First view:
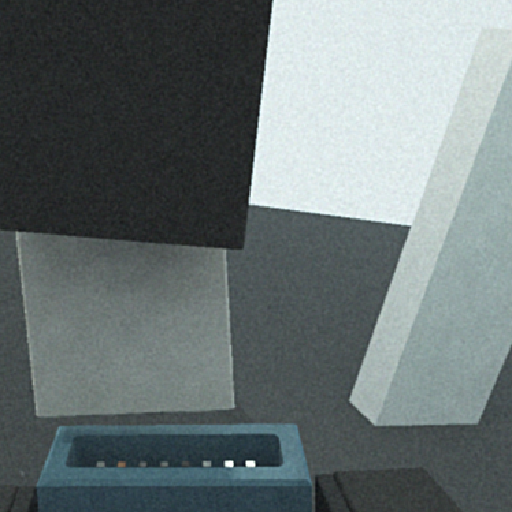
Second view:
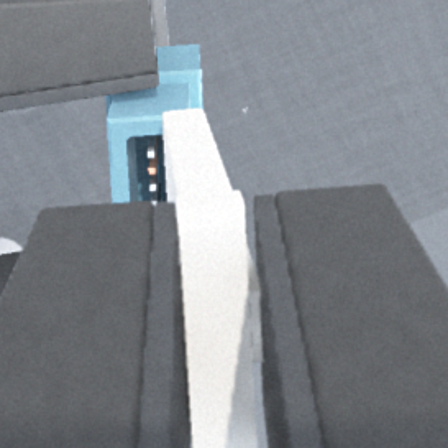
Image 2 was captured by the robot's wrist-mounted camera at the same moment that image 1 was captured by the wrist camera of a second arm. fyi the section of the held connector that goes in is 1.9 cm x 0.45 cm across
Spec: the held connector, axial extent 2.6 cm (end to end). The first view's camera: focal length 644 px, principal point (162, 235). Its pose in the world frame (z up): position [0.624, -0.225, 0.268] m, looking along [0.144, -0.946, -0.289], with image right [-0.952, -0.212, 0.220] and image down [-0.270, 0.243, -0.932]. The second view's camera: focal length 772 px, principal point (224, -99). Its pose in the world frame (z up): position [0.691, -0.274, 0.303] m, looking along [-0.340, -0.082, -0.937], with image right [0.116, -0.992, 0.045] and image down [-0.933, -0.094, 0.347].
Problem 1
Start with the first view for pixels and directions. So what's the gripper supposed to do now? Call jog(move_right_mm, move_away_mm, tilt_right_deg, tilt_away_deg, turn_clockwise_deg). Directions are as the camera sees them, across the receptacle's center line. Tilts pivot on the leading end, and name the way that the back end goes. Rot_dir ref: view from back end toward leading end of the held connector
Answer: jog(3.3, -4.4, 1, -6, 0)
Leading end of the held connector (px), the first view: (136, 405)
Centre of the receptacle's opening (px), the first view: (174, 450)
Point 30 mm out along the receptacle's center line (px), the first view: (158, 124)
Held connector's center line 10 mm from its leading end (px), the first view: (128, 307)
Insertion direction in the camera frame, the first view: [0.05, 0.96, 0.27]
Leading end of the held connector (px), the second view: (187, 194)
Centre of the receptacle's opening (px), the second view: (154, 219)
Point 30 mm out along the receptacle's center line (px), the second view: (134, 417)
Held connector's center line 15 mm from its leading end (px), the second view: (202, 263)
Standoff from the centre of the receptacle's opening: 2.3 mm
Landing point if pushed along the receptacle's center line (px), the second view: (187, 184)
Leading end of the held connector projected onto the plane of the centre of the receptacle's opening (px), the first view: (138, 426)
